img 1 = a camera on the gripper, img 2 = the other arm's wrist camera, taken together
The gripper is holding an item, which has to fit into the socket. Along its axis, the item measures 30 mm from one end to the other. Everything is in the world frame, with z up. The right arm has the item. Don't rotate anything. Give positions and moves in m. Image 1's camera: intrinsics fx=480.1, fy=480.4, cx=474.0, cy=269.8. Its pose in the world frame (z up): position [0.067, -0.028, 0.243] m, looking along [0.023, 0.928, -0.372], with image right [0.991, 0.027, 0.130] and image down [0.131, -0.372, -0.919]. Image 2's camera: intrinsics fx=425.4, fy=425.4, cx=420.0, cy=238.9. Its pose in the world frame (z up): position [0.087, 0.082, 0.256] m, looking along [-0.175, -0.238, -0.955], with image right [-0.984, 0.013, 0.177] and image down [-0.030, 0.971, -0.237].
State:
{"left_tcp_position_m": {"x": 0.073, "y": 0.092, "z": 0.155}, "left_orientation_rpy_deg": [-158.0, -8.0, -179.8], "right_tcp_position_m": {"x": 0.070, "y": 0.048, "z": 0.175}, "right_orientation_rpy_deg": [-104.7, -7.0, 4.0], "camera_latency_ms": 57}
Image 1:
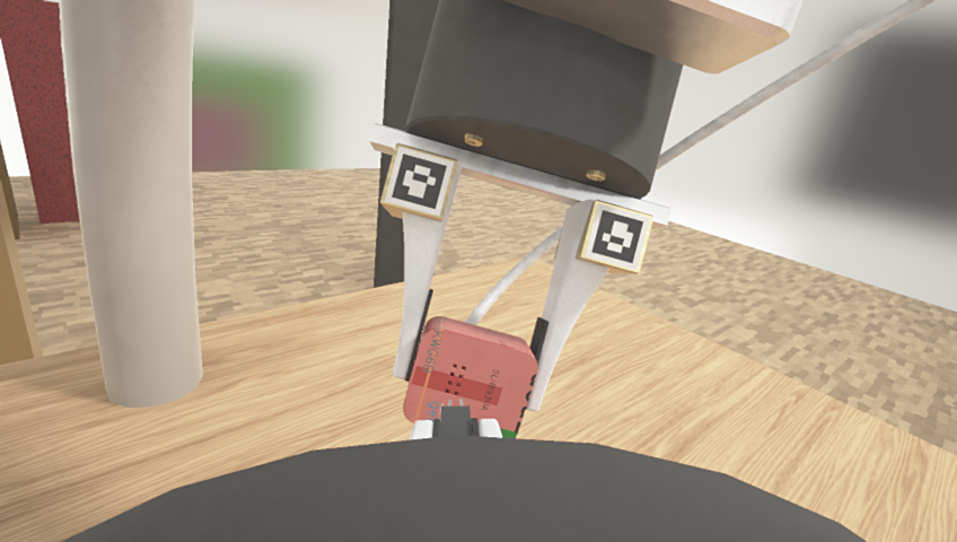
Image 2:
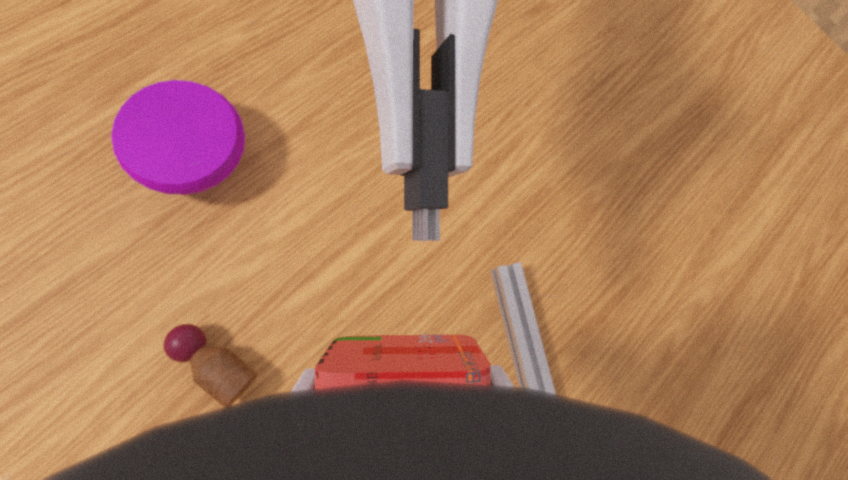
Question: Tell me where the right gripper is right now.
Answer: {"x": 0.070, "y": 0.048, "z": 0.175}
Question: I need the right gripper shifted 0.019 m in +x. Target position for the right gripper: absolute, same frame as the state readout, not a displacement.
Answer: {"x": 0.089, "y": 0.048, "z": 0.175}
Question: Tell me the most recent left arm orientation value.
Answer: [-158.0, -8.0, -179.8]
